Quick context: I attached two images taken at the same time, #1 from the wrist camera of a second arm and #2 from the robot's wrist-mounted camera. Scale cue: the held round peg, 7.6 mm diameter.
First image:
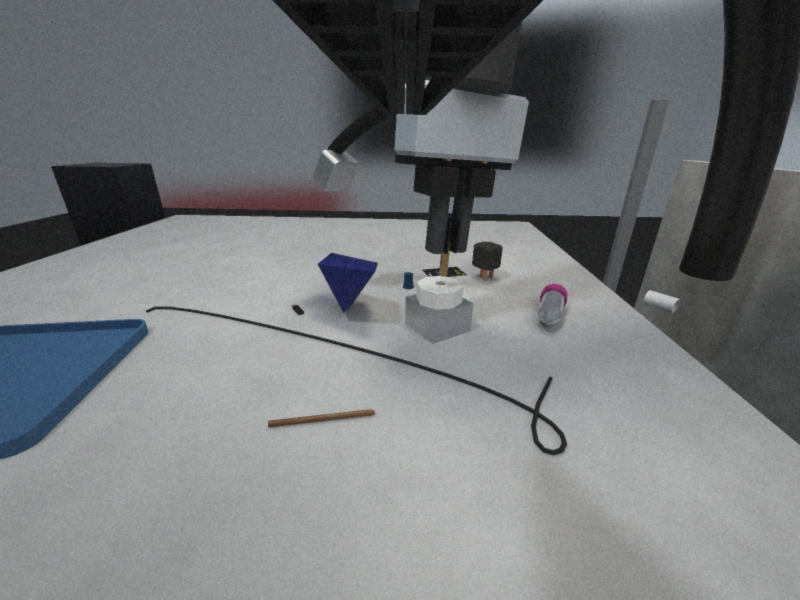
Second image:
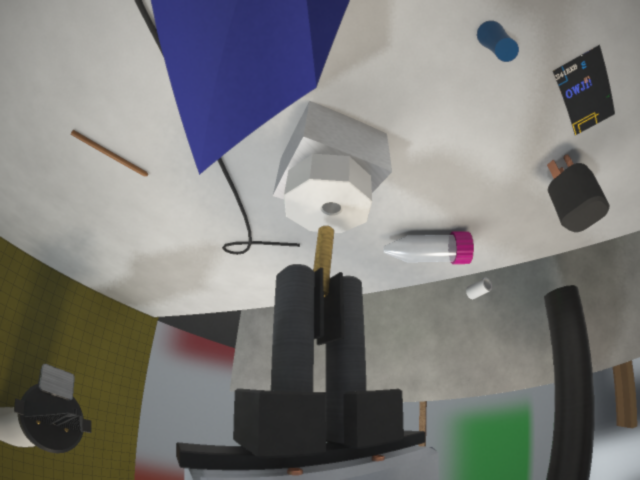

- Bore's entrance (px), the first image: (440, 283)
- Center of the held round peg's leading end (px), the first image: (442, 275)
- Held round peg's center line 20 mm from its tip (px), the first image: (445, 255)
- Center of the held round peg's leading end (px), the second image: (326, 228)
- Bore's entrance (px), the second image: (331, 209)
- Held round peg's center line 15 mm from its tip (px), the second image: (323, 257)
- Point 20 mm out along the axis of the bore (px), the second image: (329, 245)
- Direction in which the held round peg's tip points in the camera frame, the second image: [0.11, -0.88, 0.46]
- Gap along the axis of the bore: 8.9 mm
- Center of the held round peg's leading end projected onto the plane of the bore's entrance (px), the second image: (327, 212)
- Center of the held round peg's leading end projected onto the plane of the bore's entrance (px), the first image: (442, 284)
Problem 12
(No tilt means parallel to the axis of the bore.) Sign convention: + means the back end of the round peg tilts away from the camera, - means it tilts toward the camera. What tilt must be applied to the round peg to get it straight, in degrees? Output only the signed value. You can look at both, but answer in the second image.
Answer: -3.6
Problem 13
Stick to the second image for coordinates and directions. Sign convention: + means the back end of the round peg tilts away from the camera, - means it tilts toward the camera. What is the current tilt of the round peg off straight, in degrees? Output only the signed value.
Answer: +3.6
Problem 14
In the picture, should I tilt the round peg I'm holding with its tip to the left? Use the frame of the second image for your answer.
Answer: Yes
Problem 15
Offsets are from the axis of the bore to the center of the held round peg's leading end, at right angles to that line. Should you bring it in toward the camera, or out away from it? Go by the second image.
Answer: In toward the camera
